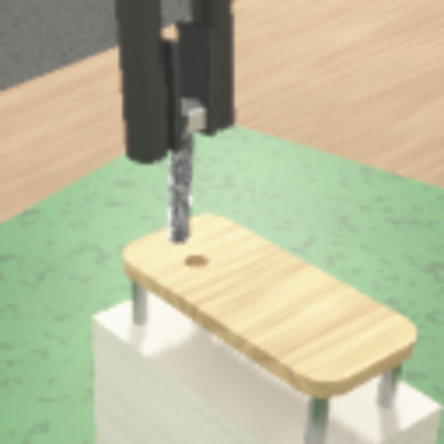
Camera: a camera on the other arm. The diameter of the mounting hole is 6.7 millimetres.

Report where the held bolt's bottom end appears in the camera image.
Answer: [178, 239]
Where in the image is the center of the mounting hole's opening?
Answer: [196, 261]
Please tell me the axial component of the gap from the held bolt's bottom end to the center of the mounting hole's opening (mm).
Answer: 10 mm
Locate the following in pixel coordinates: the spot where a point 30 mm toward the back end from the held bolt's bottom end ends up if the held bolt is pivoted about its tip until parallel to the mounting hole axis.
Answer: [181, 135]
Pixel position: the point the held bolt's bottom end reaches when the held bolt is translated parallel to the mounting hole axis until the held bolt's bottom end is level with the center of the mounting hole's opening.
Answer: [177, 271]
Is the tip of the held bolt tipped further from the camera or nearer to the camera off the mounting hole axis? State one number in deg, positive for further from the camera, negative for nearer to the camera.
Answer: -3
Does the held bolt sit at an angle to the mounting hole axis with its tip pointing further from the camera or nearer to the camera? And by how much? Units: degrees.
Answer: Nearer, 3°
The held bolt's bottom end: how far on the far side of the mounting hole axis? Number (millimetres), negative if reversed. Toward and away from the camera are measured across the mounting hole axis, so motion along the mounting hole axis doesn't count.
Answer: -5
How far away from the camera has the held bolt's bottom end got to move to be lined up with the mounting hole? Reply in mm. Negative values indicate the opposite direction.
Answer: 5
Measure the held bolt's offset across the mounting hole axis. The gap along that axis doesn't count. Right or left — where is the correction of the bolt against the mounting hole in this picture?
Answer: Right
